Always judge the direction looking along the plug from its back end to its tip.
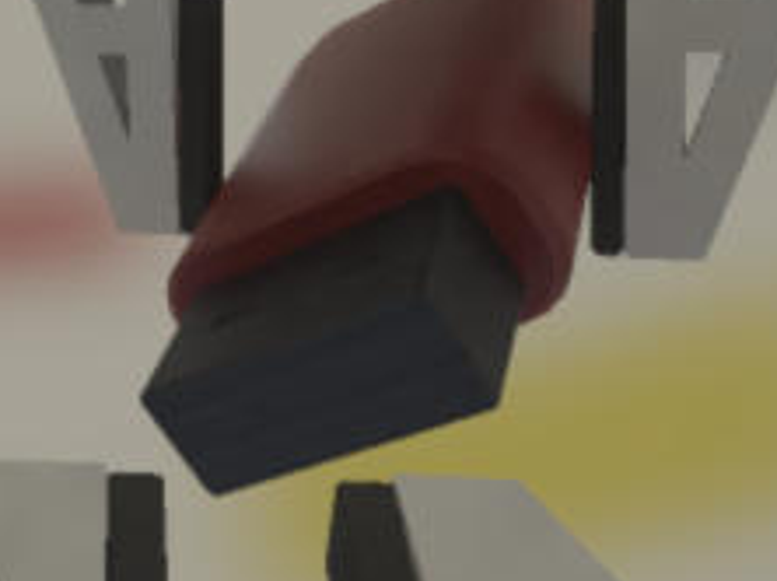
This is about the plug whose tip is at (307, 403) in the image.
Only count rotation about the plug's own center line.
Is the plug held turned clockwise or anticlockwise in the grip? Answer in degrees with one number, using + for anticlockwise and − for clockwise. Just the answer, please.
-28
